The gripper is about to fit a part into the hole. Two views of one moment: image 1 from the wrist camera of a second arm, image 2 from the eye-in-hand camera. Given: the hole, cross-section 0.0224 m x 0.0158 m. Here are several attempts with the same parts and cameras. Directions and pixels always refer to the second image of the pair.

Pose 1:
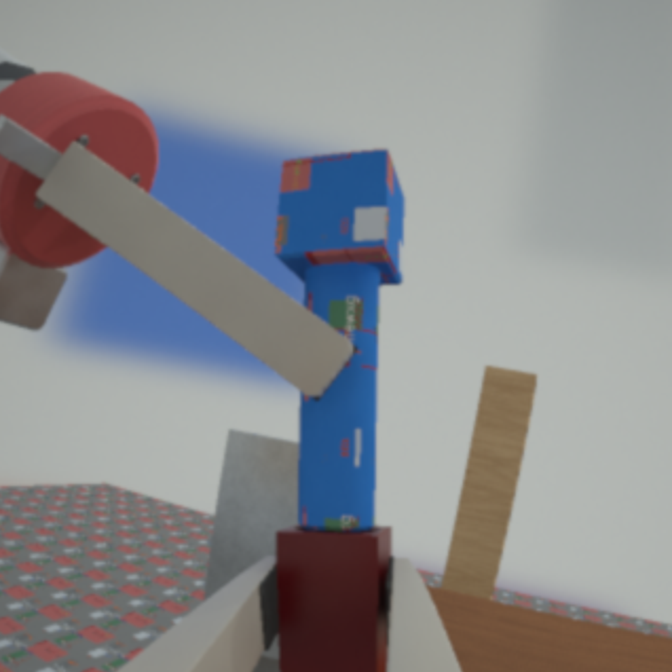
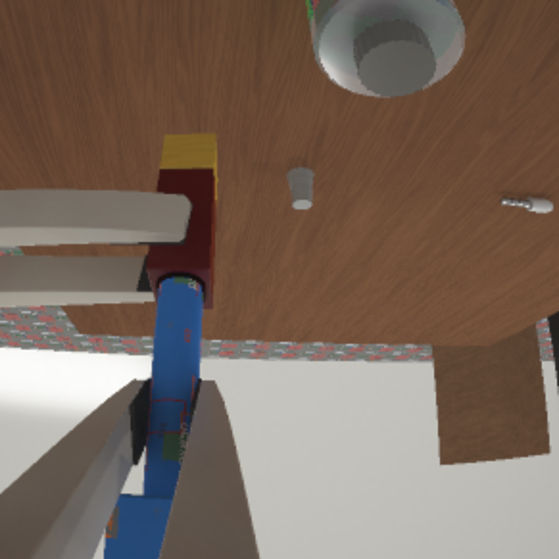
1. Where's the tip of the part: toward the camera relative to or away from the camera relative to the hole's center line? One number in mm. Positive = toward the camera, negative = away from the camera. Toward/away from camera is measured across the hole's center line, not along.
0.0
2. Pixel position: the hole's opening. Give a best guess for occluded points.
(181,290)

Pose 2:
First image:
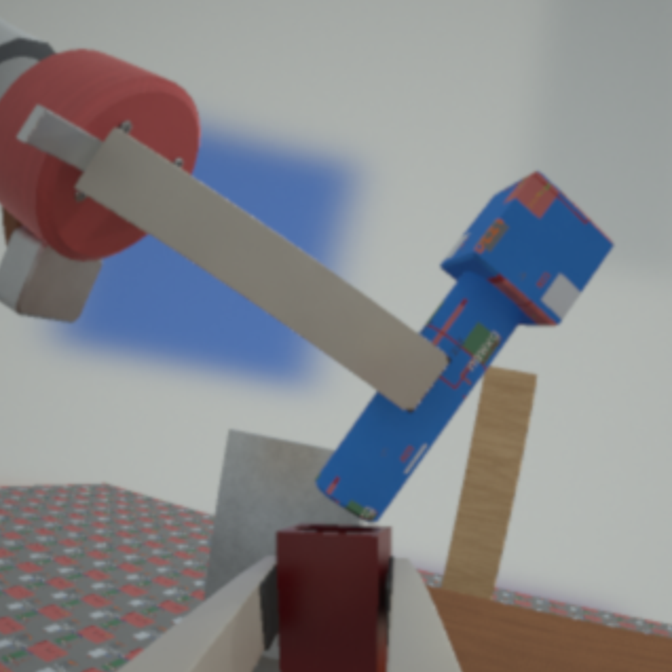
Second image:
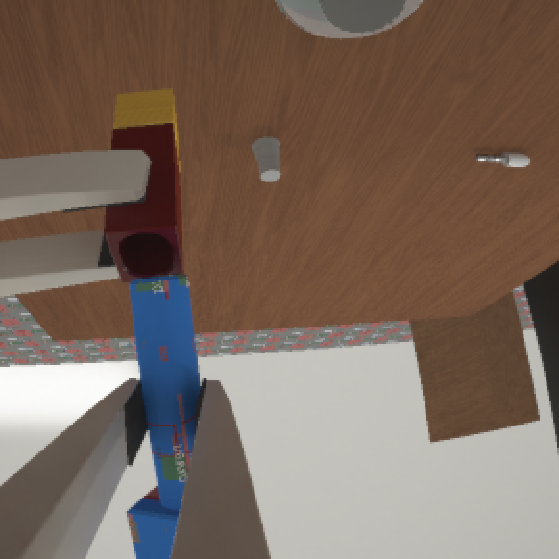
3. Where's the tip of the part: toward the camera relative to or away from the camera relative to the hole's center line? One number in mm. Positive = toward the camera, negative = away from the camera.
-0.8
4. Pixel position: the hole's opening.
(146,257)

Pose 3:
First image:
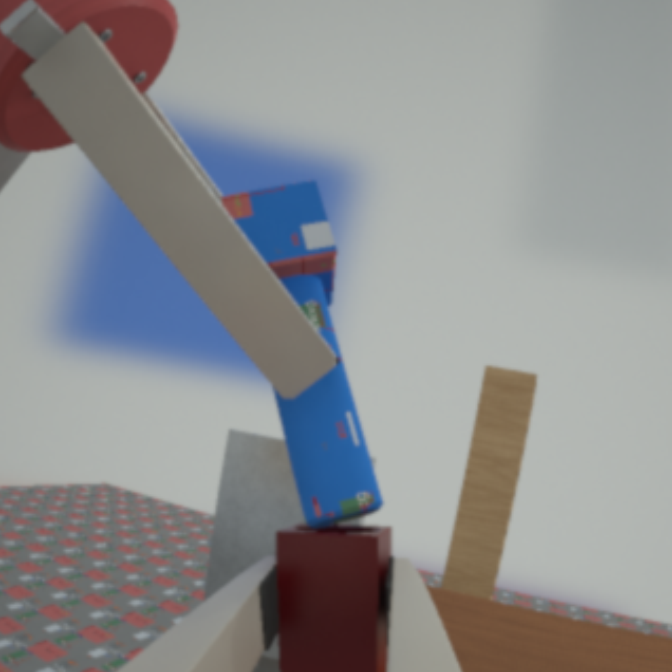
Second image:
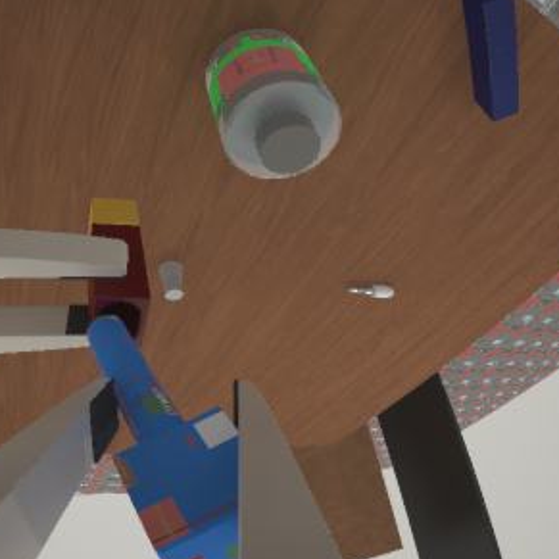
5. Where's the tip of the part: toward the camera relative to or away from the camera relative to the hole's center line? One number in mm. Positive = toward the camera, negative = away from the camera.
-3.1
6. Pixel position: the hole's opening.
(119,324)

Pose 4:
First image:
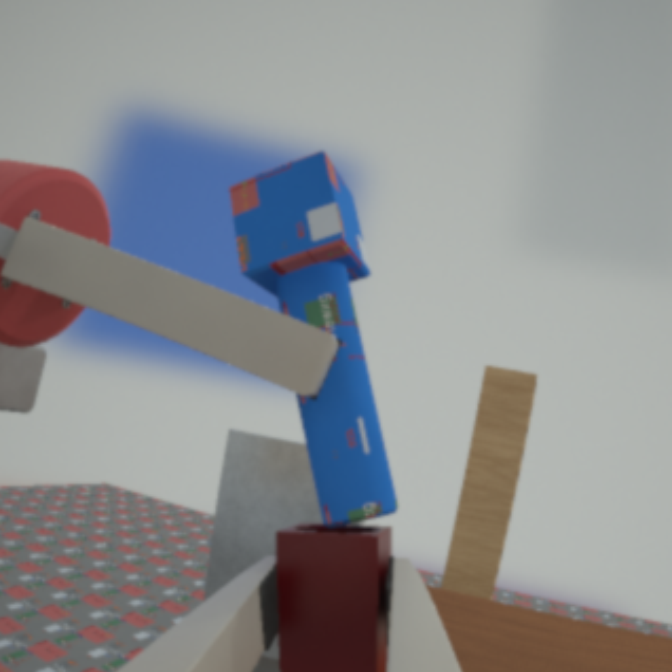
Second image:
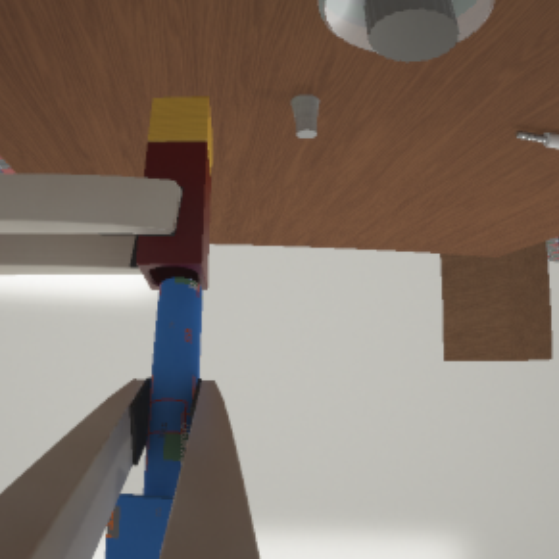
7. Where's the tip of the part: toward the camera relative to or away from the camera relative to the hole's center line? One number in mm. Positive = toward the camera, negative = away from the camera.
-6.3
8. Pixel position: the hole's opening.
(174,278)

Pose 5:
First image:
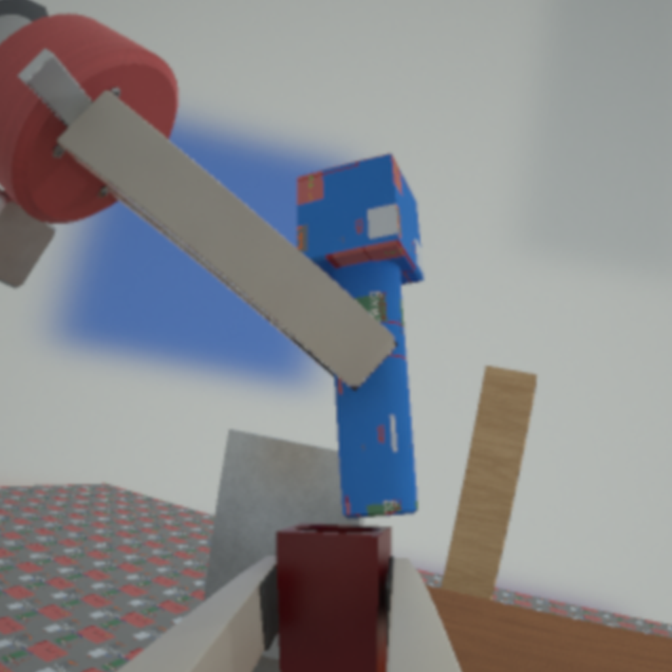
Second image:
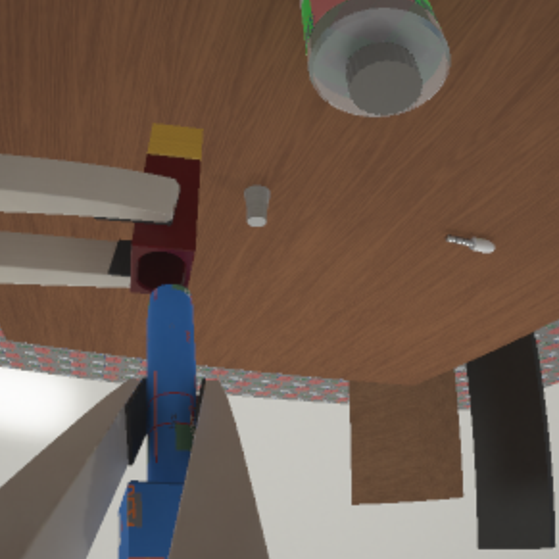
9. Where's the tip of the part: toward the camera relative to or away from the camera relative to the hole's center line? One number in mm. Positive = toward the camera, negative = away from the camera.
-11.4
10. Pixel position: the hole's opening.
(160,273)

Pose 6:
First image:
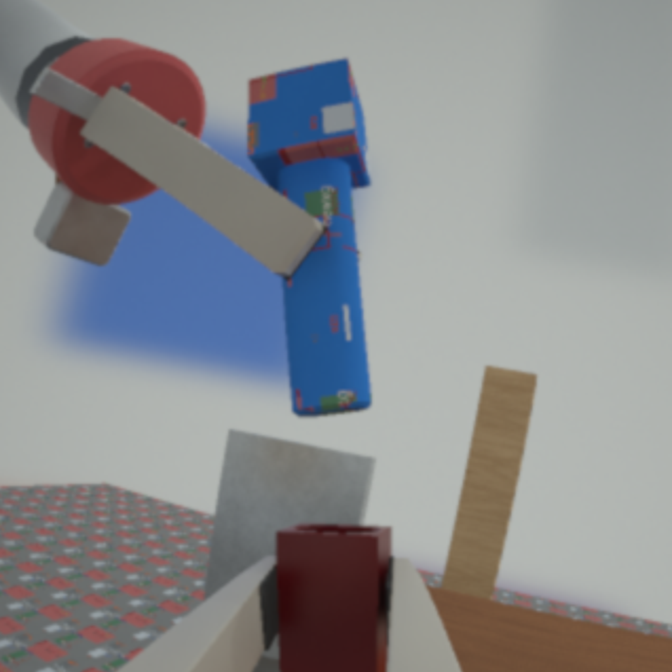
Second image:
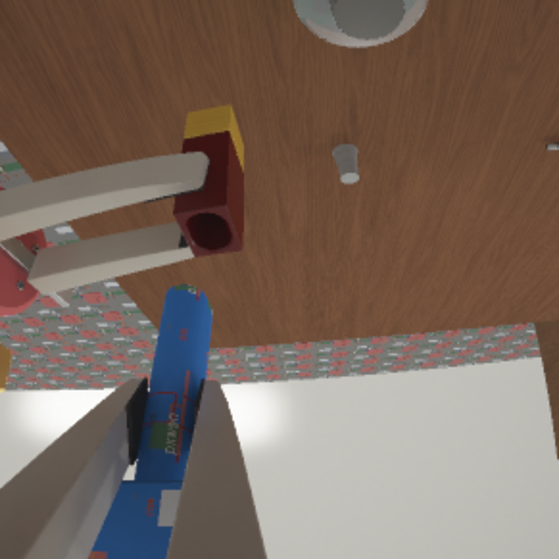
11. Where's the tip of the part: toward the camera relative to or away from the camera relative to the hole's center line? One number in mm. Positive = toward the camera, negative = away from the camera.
-2.1
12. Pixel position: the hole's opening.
(209,233)
